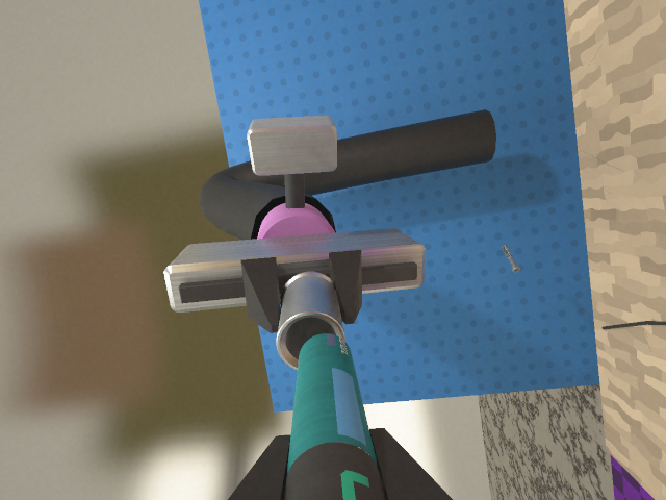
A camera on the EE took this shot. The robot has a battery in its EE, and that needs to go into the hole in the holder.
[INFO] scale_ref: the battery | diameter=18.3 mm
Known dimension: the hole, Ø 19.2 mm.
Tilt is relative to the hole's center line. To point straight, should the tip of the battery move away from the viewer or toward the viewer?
toward
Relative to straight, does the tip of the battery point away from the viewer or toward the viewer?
away
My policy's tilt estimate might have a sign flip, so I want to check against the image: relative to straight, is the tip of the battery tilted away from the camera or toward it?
The tip is tilted away from the camera.
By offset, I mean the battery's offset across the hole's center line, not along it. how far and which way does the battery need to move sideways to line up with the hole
5 mm left
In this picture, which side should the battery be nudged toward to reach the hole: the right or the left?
It should be nudged toward the left.
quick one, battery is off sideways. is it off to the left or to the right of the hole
to the right
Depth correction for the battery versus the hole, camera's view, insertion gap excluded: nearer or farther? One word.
nearer
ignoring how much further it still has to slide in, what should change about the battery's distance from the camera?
make it closer
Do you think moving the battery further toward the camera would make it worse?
No
